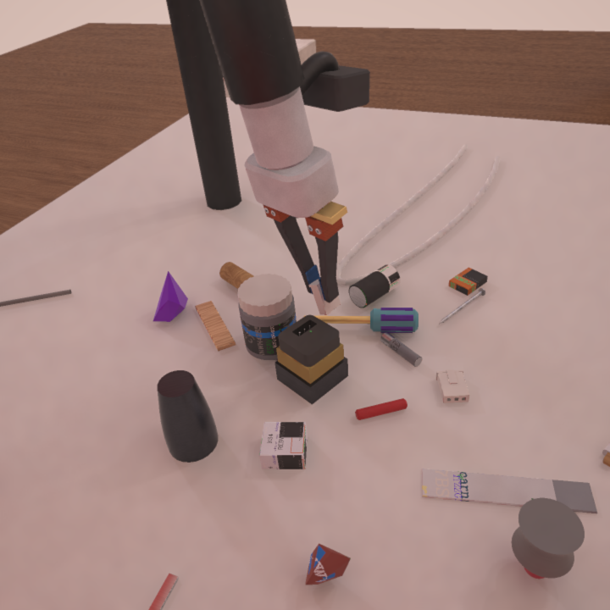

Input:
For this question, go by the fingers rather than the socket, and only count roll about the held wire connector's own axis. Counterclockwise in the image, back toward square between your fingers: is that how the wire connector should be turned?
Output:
No

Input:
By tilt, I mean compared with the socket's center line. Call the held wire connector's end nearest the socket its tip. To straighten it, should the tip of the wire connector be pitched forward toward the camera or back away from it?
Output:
The tip should be pitched back away from the camera.

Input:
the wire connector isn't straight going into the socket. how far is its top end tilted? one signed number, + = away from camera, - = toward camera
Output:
+17°

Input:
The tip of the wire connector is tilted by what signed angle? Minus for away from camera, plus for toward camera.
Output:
+17°

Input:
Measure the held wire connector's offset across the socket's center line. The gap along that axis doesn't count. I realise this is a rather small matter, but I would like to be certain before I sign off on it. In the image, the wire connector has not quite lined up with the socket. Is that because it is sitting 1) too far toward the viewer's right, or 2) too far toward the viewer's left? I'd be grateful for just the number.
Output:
1

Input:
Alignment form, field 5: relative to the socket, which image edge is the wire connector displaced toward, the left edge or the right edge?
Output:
Right edge

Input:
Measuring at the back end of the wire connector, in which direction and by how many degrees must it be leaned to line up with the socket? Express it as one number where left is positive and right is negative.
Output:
-13°

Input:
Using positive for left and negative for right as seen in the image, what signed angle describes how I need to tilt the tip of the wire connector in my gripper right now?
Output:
13°

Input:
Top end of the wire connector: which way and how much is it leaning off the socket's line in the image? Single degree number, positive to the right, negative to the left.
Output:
-13°

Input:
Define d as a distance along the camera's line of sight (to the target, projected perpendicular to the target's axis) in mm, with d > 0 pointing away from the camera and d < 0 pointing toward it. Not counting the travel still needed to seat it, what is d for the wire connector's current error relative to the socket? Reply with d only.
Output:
18

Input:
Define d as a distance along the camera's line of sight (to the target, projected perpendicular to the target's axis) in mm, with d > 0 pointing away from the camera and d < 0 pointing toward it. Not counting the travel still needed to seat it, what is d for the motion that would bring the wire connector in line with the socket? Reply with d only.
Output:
-18

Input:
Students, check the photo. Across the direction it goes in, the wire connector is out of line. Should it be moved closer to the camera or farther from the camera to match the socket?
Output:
Closer

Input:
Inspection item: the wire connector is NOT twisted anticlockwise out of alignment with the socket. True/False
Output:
False

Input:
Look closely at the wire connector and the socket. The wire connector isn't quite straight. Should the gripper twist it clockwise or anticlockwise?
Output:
clockwise
